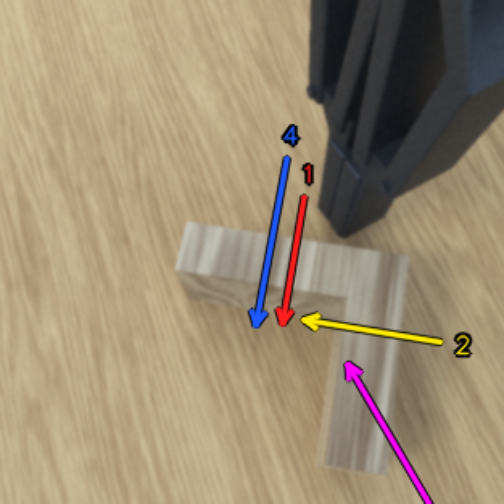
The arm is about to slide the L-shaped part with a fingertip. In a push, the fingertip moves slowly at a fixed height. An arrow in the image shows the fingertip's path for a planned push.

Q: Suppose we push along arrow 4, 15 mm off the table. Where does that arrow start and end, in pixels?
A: From (287, 158) to (255, 324)

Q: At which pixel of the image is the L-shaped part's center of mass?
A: (317, 323)

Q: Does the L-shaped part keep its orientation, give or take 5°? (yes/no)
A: no
